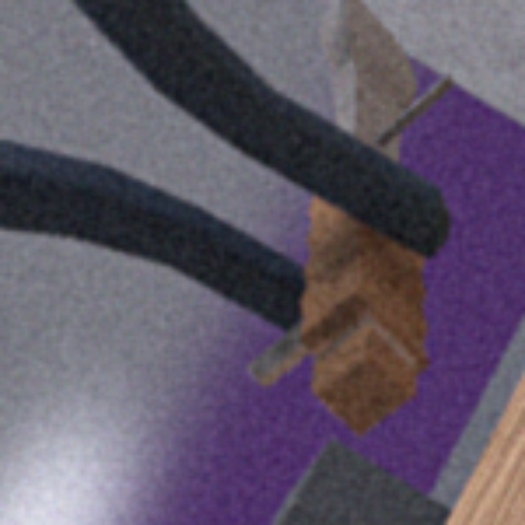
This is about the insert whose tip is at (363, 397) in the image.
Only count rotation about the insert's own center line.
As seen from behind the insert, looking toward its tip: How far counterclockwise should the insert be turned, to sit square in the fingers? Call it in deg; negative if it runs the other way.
-15

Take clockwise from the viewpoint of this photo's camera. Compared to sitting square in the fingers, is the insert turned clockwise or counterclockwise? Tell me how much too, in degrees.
15° clockwise
